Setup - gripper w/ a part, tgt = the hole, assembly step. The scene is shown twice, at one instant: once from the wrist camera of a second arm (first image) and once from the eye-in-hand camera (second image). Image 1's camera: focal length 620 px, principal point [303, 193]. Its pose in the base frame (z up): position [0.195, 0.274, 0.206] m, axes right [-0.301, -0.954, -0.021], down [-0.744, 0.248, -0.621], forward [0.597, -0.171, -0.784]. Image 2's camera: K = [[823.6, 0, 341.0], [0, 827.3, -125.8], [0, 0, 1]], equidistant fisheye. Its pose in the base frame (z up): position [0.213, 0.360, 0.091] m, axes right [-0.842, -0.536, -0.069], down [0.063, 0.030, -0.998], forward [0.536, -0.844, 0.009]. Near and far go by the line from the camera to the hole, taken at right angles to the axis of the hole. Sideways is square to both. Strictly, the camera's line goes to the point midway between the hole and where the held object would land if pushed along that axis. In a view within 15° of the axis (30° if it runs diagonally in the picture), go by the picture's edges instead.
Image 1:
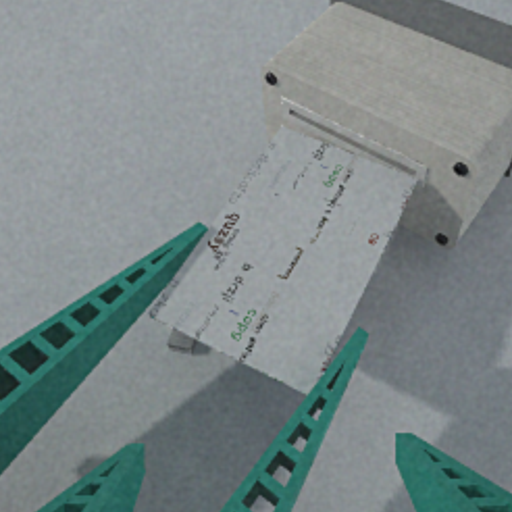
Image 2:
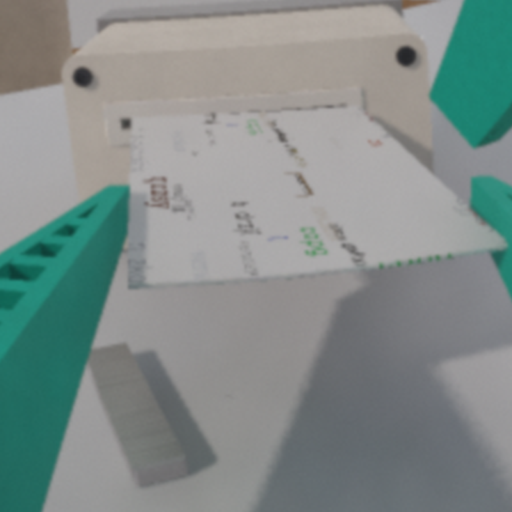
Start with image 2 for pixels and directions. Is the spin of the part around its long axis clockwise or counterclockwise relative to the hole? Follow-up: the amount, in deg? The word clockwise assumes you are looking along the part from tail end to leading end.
3.4 degrees clockwise
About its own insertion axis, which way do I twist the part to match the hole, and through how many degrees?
Counterclockwise, through 3.4 degrees.
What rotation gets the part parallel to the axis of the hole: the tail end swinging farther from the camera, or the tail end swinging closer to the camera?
Farther
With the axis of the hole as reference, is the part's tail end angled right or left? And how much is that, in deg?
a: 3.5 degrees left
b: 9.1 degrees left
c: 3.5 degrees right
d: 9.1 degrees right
d
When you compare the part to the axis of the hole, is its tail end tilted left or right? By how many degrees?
9.1 degrees right
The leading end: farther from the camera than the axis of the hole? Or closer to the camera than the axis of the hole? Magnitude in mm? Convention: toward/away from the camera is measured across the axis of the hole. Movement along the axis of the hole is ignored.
3.8 mm closer
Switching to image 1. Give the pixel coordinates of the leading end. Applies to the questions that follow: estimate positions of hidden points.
[348, 152]
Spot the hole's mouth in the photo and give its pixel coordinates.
[349, 141]
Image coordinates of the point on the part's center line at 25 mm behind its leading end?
[318, 201]
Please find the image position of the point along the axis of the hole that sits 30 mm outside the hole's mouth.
[302, 192]
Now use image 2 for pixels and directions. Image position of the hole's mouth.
[233, 118]
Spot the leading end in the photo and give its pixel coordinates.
[246, 114]
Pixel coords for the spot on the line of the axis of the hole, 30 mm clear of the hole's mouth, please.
[225, 157]
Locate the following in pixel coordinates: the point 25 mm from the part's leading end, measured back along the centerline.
[262, 145]
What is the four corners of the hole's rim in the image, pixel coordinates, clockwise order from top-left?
[120, 118], [347, 104], [347, 115], [121, 129]
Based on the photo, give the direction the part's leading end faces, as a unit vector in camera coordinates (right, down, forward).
[-0.24, 0.02, 0.97]
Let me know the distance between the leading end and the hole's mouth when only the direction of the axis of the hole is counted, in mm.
7.3
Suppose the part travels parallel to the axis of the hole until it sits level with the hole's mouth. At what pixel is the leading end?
[248, 106]
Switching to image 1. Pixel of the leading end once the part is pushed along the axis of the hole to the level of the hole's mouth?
[358, 140]
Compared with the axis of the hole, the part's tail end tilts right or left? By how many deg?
8.5 degrees right
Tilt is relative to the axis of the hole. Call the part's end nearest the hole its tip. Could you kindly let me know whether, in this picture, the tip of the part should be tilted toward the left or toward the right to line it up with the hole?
The tip should be tilted toward the right.
